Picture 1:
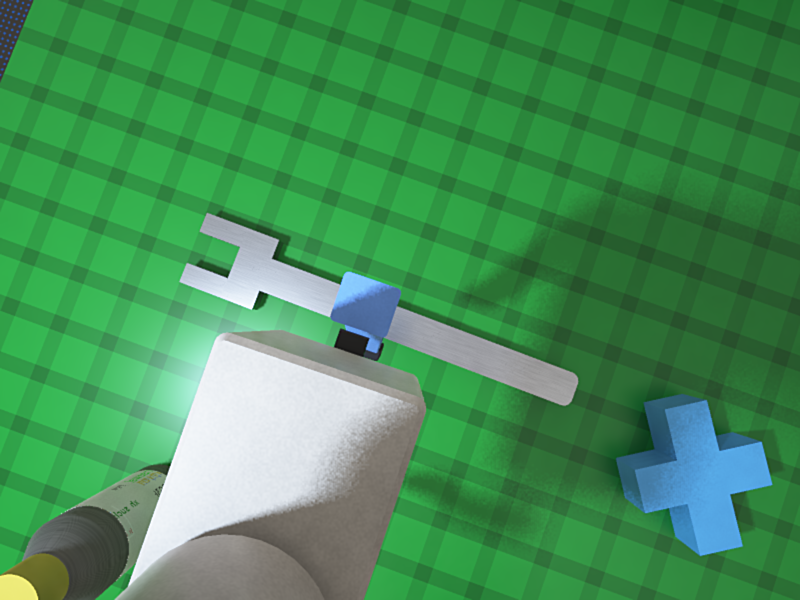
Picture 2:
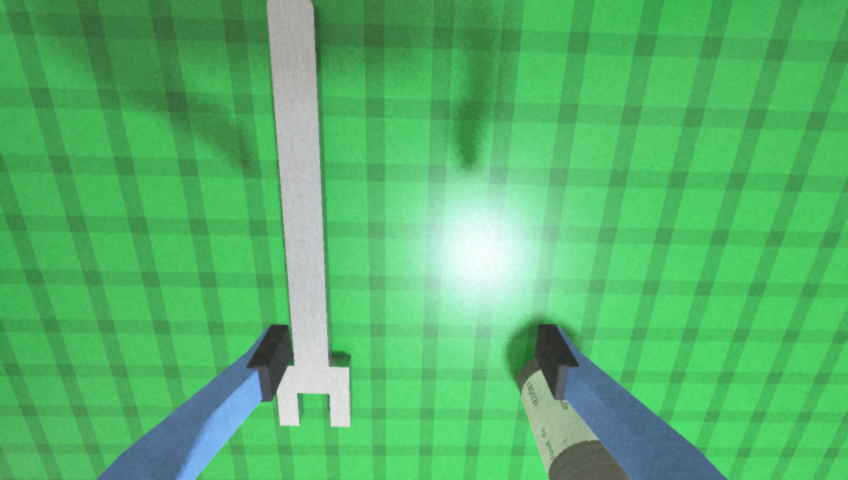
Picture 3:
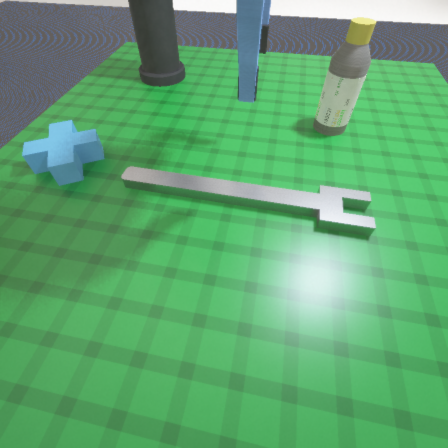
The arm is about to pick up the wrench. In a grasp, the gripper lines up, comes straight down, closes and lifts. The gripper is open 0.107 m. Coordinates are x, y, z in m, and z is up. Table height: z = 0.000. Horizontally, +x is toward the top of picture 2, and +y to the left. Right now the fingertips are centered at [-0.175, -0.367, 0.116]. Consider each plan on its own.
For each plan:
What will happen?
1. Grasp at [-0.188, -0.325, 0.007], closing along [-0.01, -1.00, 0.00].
It's held firmly, and lifts cleanly.
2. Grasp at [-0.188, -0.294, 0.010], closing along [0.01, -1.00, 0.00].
It's held firmly, and lifts cleanly.
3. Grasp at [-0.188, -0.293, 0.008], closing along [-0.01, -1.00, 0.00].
It's held firmly, and lifts cleanly.
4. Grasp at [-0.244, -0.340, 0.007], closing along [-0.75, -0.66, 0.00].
A finger hits the wrench on the way in.
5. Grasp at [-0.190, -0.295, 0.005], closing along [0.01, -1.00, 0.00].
It's held firmly, and lifts cleanly.
